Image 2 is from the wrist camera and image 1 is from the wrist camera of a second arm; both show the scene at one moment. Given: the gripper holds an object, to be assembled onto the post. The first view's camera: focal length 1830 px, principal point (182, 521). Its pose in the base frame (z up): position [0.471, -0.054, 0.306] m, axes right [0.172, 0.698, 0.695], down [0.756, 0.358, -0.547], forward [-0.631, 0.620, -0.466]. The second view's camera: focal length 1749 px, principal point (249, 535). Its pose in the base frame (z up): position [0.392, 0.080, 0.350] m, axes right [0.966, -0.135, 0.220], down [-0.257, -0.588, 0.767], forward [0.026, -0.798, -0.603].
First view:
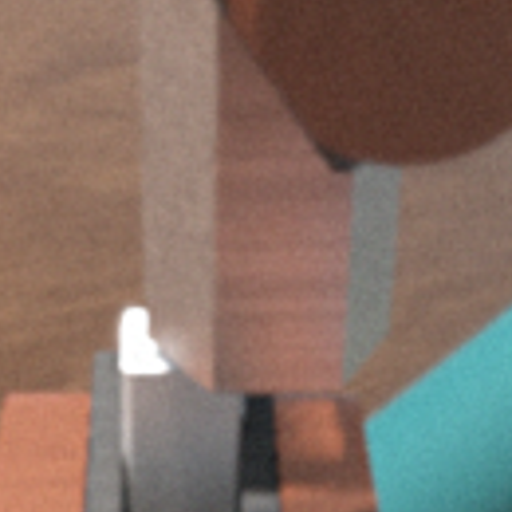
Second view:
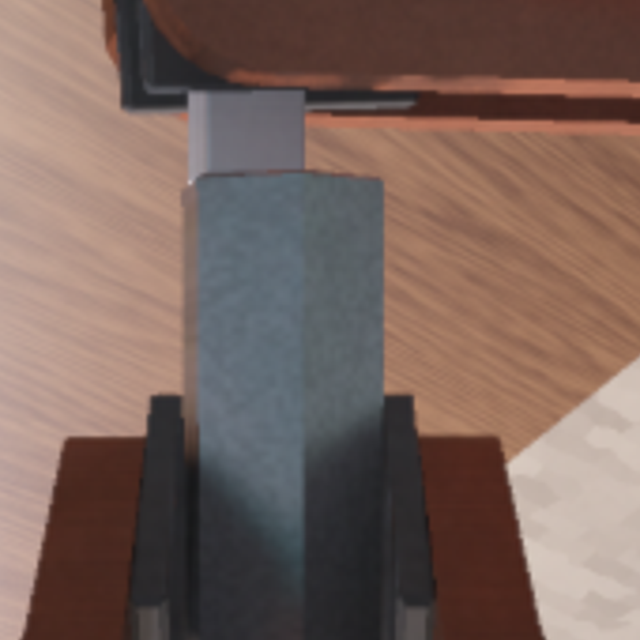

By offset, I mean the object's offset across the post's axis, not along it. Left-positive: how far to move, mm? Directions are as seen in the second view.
2.2 mm
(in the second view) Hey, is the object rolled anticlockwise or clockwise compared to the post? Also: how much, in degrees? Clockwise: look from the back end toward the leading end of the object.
Anticlockwise, 3°
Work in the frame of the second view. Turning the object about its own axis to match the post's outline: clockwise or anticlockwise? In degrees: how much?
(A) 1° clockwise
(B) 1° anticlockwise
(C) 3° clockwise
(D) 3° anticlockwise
C
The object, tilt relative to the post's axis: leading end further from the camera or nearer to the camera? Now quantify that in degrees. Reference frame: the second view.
0°
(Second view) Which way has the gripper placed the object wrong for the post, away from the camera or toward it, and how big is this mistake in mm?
Toward the camera, 4.1 mm.
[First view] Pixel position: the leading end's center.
(267, 340)
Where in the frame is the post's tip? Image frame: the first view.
(182, 340)
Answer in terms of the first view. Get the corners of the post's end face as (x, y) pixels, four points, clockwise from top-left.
(125, 311), (239, 311), (242, 370), (122, 370)
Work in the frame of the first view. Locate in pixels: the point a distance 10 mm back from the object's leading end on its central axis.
(272, 167)
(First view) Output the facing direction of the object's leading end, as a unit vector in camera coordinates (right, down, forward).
[0.00, 0.81, 0.58]
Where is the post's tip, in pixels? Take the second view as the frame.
(245, 178)
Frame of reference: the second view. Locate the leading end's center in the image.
(280, 181)
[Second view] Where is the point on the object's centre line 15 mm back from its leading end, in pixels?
(281, 425)
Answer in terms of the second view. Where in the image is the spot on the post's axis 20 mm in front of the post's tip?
(247, 491)
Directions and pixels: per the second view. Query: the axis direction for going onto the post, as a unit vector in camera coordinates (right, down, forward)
[-0.01, -1.00, -0.08]
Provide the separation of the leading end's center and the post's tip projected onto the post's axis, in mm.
0.7 mm
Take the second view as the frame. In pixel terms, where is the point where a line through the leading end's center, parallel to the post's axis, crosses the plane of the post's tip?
(280, 170)
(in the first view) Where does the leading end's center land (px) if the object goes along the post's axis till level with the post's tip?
(266, 351)
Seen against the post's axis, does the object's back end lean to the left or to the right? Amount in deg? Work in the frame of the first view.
0°
